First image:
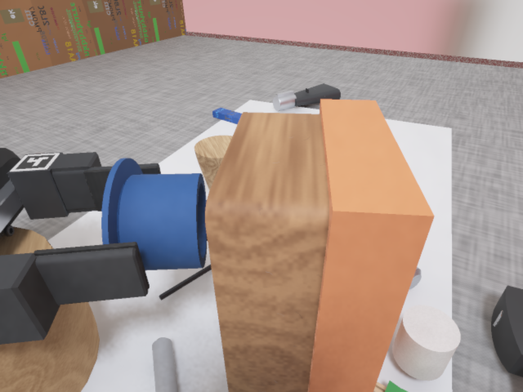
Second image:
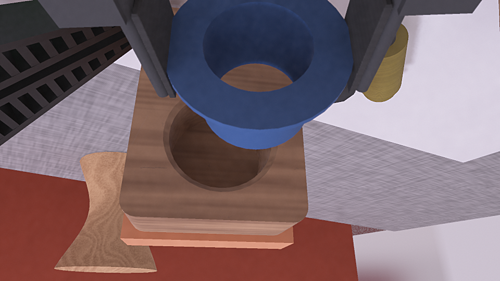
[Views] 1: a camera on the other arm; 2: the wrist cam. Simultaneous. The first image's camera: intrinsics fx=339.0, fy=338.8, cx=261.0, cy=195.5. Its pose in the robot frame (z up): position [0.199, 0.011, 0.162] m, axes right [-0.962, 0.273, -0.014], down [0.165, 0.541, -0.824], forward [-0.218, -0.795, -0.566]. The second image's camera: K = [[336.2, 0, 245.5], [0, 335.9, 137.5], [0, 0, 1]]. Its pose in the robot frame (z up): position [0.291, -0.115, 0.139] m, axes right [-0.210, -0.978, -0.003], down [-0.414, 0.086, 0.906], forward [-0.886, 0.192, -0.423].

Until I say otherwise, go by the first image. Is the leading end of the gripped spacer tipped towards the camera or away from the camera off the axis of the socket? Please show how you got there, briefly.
Leading end at (202, 220)
20 mm back along its center line: (151, 221)
If it were straight, that would be at (153, 217)
The difference has a component of 3.0 px towards the camera
At about 1.03 px/mm, that's 3.0 / 1.03 = 2.9 mm
Its rear end leans asin(2.9 / 20) = 8° that way, so its leading end points away from the camera
Answer: away
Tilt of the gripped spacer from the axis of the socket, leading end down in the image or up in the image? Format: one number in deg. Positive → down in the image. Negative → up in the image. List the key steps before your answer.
Leading end at (202, 220)
20 mm back along its center line: (151, 221)
If it were straight, that would be at (153, 217)
The difference has a component of 4.5 px down in the image
At about 2.53 px/mm, that's 4.5 / 2.53 = 1.8 mm
Its rear end leans asin(1.8 / 20) = 5° that way, so its leading end points up in the image
Answer: -5
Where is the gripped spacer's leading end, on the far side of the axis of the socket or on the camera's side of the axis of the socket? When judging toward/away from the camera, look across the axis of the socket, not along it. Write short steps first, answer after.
The first image: leading end at (202, 220), socket at (235, 222)
The second image: leading end at (255, 99), socket at (222, 135)
Let g be the gap along the axis, d the offset away from the first image's camera, and s the offset downward in the first image
s ≈ -0.1 mm
In the first image it looks 12.9 mm out along the axis: 0.99 g - 0.17 d = 12.9
In the second image it looks 15.1 mm out along the axis: 0.43 g + 0.69 d + 0.57 s = 15.1
Solving: g = 15.2 mm, d = 12.5 mm
Answer: far side
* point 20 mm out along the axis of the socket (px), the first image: (180, 219)
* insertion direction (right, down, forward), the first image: [0.99, 0.05, -0.10]
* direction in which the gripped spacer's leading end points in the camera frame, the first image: [1.00, -0.03, 0.06]
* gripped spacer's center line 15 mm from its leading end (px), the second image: (256, 74)
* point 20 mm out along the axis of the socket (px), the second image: (228, 109)
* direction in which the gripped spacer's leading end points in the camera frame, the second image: [0.00, 0.40, 0.92]
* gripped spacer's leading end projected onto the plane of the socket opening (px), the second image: (247, 119)
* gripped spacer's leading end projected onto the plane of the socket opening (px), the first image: (240, 222)
